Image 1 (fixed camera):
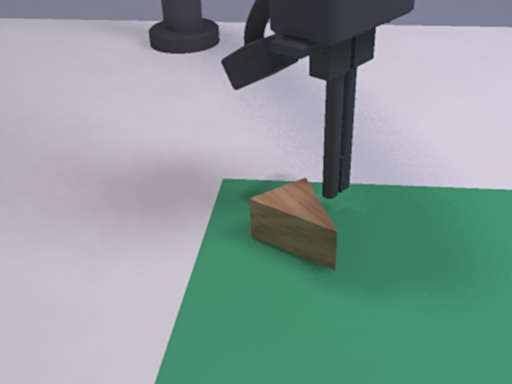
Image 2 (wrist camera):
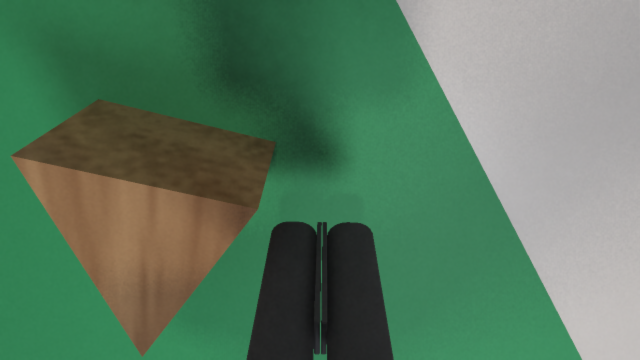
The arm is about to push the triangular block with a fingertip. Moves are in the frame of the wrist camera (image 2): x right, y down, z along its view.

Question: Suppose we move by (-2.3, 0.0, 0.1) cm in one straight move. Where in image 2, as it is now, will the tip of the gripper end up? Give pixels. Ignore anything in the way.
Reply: (232, 238)

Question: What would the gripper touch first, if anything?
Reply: The triangular block

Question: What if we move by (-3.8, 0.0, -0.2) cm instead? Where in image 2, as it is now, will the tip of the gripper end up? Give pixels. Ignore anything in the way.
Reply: (167, 238)
